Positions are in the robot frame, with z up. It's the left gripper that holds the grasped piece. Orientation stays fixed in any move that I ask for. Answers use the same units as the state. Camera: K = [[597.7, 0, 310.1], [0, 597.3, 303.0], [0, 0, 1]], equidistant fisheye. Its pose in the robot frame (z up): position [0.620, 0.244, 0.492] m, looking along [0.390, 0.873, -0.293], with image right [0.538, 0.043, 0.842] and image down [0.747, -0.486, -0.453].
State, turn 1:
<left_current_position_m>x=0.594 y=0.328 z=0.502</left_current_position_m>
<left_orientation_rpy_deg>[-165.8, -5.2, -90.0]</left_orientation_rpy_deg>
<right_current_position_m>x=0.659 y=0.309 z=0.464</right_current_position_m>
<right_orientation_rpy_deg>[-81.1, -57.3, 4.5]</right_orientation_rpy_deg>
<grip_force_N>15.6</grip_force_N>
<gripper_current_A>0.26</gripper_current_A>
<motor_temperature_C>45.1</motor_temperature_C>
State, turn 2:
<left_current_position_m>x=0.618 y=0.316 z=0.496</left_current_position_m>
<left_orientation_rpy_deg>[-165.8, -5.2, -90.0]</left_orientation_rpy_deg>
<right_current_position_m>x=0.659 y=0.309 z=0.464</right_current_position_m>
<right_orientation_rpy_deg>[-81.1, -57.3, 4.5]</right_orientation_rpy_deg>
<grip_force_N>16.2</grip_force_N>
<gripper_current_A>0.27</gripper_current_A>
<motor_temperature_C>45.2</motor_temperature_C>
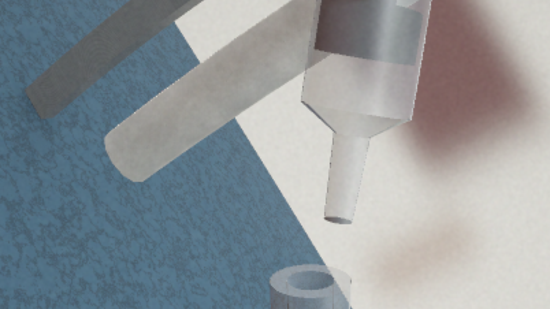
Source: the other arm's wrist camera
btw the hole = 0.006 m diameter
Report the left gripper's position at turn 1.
x=0.594 y=0.328 z=0.502

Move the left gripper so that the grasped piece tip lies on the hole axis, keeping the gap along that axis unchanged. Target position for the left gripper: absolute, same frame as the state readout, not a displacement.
x=0.616 y=0.316 z=0.493

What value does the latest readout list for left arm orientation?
[-165.8, -5.2, -90.0]

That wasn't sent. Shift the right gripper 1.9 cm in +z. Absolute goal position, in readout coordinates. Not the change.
x=0.659 y=0.309 z=0.483
